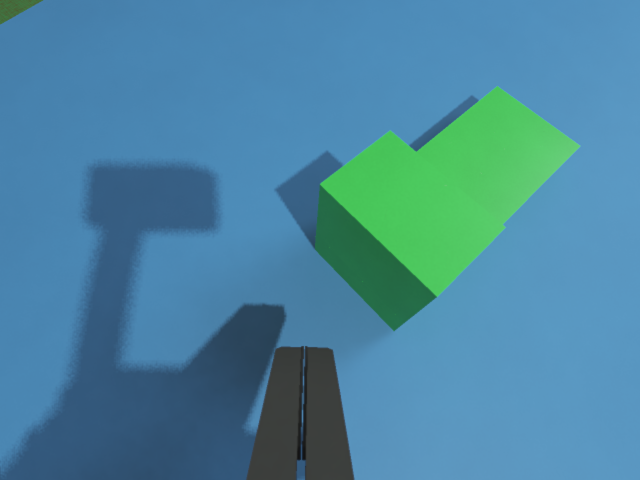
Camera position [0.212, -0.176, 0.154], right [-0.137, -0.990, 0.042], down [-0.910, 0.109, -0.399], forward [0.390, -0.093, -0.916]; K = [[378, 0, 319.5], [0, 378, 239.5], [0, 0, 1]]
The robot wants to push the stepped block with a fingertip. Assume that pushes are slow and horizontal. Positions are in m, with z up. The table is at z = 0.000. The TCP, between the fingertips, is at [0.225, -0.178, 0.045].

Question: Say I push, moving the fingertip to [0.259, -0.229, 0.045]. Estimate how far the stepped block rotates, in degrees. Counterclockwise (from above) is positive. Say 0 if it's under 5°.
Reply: 11
